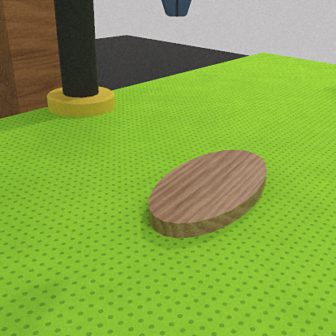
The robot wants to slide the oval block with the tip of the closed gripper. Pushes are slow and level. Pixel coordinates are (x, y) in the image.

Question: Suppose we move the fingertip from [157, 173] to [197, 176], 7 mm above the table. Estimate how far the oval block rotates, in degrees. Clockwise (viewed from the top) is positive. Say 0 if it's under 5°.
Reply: 18
